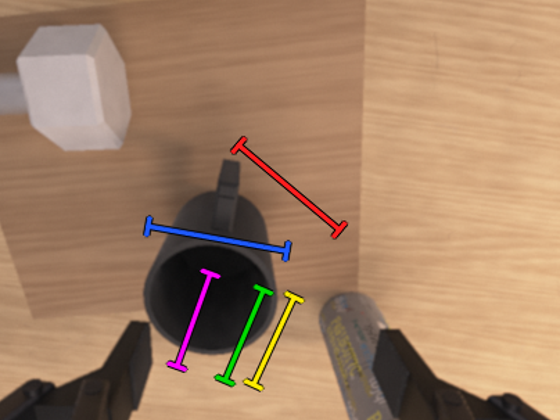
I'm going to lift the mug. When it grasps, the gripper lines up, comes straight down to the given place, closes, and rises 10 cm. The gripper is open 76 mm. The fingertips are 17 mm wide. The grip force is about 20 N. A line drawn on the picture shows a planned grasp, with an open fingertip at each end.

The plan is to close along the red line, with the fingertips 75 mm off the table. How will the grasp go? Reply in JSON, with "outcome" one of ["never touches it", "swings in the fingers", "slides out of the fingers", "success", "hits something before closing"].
{"outcome": "never touches it"}
